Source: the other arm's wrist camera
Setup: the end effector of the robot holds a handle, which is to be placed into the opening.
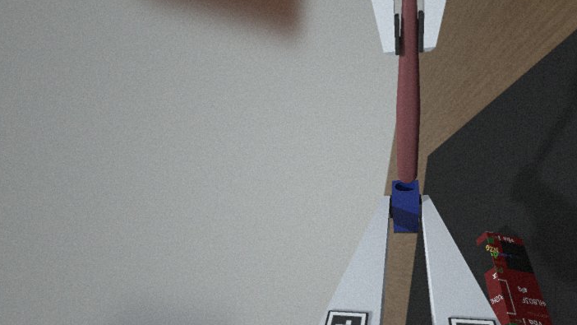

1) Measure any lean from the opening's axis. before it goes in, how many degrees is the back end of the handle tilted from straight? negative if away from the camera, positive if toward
+5°

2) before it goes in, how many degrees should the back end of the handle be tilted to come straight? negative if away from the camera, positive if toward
-5°

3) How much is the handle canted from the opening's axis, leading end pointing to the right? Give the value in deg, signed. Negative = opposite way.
-1

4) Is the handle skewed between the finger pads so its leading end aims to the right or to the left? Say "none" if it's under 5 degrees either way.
none

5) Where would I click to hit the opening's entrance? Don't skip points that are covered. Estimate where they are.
(405, 186)

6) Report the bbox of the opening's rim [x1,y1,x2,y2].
[395, 181, 415, 190]

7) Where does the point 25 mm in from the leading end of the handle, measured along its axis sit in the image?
(407, 147)

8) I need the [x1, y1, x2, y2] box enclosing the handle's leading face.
[401, 177, 413, 183]

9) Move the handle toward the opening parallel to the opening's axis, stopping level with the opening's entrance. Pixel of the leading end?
(407, 187)

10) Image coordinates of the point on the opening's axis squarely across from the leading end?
(405, 179)

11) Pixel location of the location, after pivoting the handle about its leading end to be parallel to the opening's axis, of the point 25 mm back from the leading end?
(406, 145)
